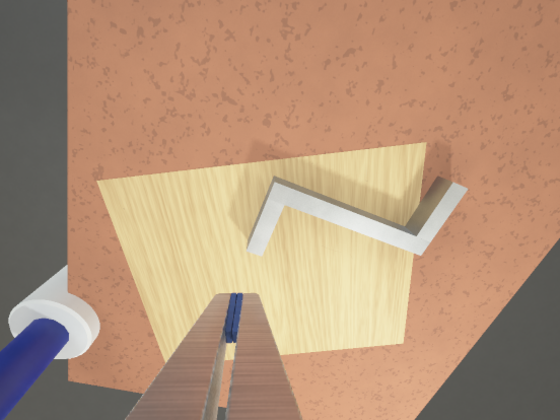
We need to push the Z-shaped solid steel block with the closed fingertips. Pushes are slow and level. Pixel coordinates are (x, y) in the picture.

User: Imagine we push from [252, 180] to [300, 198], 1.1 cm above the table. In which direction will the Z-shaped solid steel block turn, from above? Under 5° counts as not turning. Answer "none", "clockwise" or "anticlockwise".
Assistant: none
